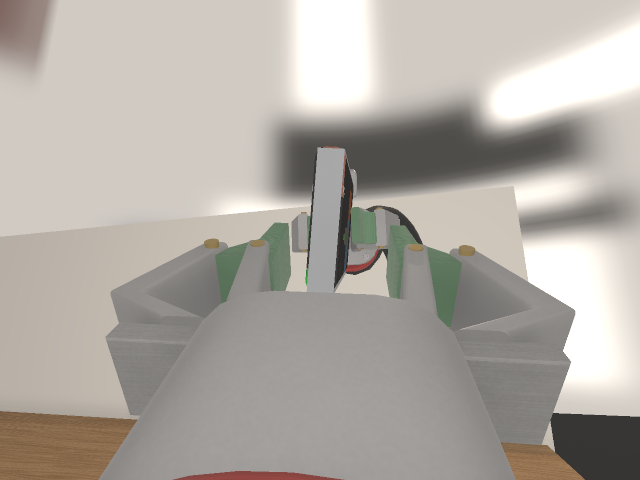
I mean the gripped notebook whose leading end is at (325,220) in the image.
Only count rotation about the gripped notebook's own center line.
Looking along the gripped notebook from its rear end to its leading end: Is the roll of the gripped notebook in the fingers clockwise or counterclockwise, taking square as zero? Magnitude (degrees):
counterclockwise, 7°
